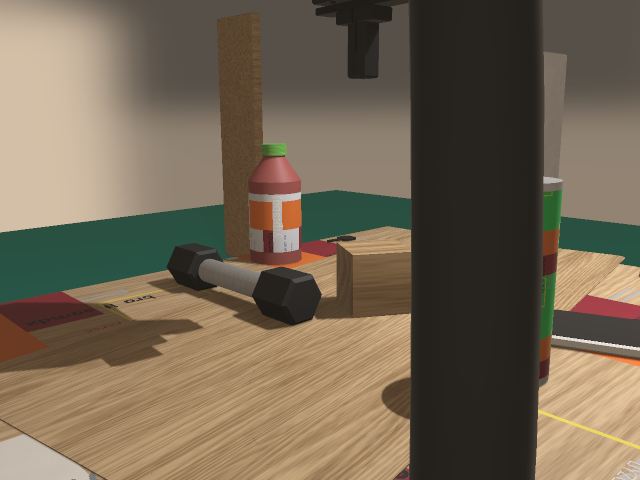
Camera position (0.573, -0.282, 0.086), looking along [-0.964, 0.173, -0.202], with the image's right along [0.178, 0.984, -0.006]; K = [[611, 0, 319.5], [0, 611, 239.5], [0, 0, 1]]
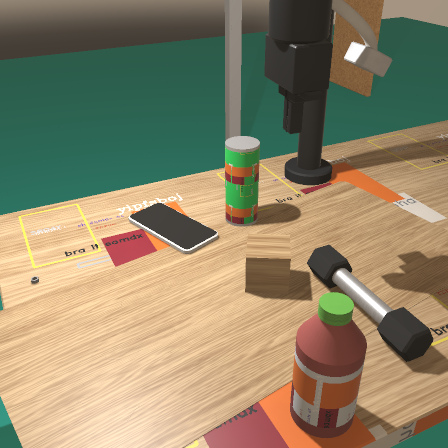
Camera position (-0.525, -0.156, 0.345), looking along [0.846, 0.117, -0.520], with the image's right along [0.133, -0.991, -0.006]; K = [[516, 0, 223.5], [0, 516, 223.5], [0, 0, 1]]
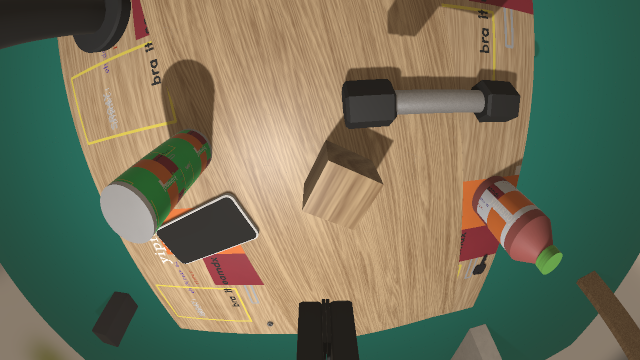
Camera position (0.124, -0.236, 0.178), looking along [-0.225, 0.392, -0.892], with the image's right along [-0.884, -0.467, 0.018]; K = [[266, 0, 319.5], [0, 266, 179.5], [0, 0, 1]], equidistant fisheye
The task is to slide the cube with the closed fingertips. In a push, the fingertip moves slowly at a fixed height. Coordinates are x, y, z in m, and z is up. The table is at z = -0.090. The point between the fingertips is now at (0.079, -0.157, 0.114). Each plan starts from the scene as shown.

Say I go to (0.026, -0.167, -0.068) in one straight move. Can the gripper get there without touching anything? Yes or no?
No

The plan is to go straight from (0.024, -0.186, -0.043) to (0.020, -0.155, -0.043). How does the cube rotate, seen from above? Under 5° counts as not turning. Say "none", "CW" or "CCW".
CW

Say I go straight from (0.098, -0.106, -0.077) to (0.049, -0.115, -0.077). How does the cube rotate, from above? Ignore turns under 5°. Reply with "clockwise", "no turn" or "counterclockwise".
counterclockwise

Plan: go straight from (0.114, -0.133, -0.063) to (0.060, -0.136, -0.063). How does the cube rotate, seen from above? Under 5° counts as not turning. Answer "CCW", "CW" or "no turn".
no turn

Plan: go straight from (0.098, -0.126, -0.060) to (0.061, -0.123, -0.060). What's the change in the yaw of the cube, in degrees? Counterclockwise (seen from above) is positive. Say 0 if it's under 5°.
20

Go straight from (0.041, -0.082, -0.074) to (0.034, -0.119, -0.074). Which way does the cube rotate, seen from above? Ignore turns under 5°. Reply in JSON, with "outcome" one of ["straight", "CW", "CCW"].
{"outcome": "CCW"}

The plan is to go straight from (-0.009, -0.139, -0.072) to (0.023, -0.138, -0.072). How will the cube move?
It slides along with almost no turn.

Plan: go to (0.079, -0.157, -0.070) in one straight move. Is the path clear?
No.

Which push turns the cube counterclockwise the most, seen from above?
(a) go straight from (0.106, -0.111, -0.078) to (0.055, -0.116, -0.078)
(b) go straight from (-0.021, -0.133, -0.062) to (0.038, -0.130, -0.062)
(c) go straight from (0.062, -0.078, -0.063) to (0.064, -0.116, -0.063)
(a)
